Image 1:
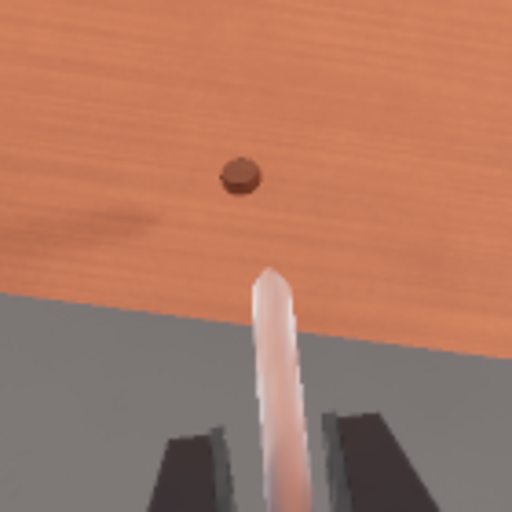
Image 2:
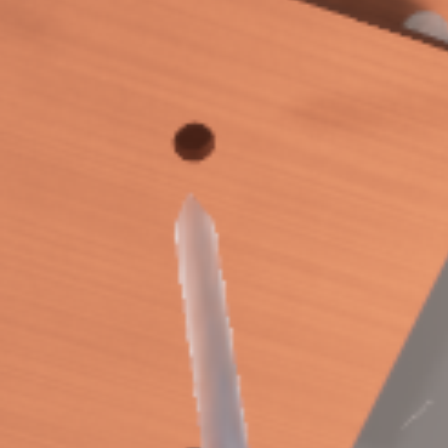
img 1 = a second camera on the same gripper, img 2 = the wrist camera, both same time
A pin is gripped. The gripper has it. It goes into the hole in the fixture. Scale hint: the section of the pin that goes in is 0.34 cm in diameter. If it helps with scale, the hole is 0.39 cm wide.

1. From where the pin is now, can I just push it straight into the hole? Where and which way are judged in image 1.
No. Swing the pin's tail end 5° further from the camera, pivoting on its tip. Shift the pin 1 mm to the left and 2 mm nearer to the camera. Then slide it straight in.

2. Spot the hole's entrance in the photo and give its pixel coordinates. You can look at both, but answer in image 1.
[241, 177]

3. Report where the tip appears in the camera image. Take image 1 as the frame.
[269, 268]

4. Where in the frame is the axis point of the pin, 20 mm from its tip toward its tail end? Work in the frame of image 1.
[278, 370]

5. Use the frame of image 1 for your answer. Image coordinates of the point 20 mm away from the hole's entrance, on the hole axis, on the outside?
[255, 282]

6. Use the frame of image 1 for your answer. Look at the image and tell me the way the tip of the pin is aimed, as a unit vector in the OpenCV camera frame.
[0.02, -0.54, 0.84]

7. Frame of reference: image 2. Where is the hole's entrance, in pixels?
[194, 142]

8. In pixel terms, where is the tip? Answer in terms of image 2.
[189, 196]

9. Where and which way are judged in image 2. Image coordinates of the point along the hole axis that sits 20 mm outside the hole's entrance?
[208, 244]

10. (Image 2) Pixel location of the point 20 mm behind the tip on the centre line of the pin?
[208, 331]

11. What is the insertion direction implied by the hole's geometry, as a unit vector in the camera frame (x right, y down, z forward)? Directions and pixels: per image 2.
[-0.02, -0.61, 0.79]

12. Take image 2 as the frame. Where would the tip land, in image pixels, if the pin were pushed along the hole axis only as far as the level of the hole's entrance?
[180, 123]

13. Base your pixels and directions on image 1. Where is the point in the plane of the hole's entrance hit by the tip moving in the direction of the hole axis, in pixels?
[257, 192]

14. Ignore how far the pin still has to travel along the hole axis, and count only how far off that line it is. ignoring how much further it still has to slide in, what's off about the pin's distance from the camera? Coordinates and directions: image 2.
it's too close

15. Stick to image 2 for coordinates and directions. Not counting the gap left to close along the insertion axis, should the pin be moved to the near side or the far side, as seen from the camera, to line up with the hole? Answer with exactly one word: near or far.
far
